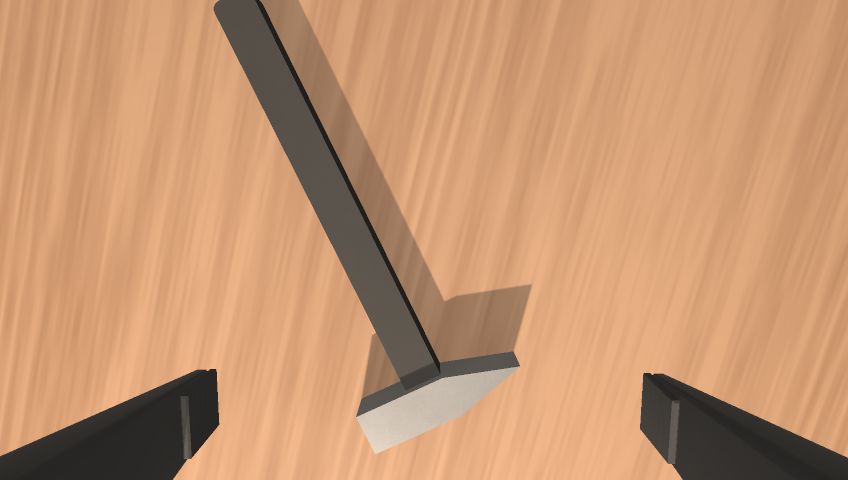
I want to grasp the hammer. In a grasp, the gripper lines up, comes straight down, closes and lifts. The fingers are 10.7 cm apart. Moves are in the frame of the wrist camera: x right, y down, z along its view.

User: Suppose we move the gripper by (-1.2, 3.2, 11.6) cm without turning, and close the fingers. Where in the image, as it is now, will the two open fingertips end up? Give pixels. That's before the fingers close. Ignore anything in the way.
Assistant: (288, 393) and (515, 395)

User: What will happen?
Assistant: The fingers miss it, and close on air.
